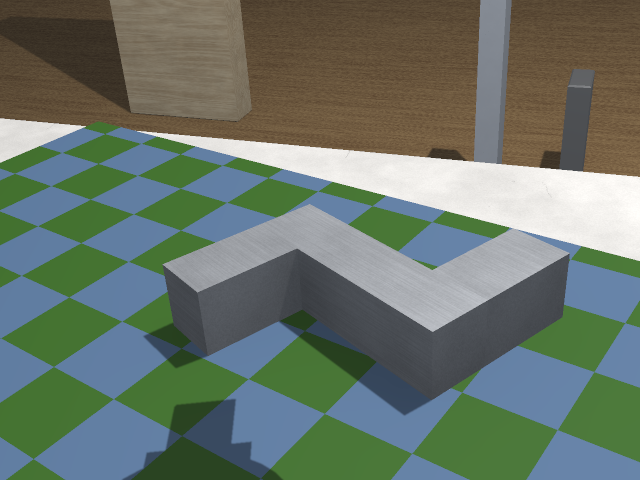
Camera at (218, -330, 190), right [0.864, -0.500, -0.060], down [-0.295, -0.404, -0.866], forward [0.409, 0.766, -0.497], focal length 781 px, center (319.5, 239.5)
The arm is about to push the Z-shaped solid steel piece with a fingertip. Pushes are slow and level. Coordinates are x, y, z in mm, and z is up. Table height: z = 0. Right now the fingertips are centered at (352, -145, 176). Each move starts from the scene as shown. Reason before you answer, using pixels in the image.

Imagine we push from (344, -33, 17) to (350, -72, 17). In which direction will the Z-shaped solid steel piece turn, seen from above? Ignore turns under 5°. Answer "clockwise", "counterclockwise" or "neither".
Center of mass: (363, 290)
Path: (256, 222) to (308, 254)
Looking along the push, its line passes 1 mm right of the center of mass.
That leaves almost no lever to turn it.
Answer: neither

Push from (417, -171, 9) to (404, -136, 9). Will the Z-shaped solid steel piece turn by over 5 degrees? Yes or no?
Center of mass: (363, 290)
Path: (593, 329) to (503, 297)
Looking along the push, its line passes 35 mm right of the center of mass.
Pushing on the right turns it counterclockwise.
Answer: Yes
